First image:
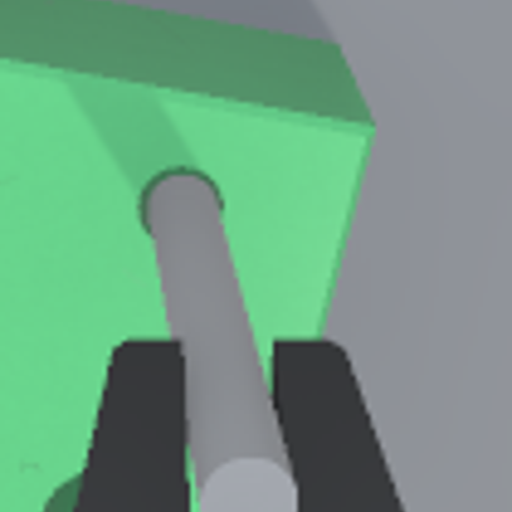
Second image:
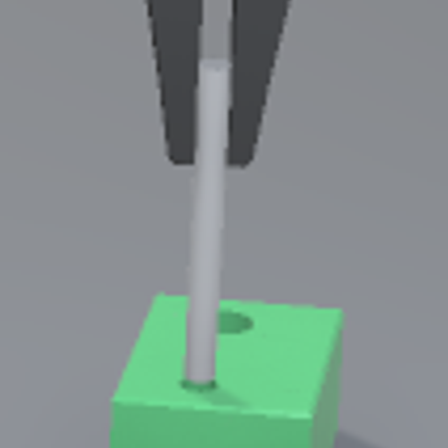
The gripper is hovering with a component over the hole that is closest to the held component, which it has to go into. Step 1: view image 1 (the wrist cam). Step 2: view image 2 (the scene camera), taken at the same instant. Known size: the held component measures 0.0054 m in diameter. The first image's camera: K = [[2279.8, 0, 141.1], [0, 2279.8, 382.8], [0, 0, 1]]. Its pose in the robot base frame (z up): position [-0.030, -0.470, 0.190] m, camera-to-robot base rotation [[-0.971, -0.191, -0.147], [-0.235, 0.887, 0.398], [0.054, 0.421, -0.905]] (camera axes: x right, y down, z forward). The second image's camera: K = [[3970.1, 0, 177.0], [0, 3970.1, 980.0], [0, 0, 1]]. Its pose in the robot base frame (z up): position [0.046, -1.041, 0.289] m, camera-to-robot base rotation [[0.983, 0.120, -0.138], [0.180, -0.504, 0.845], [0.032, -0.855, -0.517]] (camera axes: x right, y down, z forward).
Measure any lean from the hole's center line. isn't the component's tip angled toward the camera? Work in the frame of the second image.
no
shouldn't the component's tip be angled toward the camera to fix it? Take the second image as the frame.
yes
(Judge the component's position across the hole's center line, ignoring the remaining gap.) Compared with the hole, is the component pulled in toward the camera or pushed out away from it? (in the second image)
Pulled in
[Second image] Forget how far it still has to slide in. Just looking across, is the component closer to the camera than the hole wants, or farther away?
closer
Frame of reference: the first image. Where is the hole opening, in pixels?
(180,207)
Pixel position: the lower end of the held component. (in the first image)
(182,207)
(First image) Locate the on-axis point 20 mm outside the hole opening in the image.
(200,307)
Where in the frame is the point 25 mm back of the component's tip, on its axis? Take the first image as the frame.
(206,314)
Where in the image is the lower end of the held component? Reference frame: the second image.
(199,375)
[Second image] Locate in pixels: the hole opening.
(199,384)
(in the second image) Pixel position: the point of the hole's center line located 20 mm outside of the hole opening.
(203,274)
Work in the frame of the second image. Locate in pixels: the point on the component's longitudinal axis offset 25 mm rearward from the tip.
(206,240)
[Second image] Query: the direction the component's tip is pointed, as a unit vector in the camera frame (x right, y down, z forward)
[-0.04, 0.82, 0.58]
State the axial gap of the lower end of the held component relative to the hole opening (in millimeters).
1.9
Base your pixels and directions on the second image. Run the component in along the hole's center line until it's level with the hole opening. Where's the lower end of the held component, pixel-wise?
(199,385)
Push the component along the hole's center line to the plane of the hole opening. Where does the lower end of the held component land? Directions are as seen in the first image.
(180,199)
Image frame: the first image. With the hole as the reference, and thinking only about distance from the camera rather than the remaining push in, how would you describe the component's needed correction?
Further from the camera
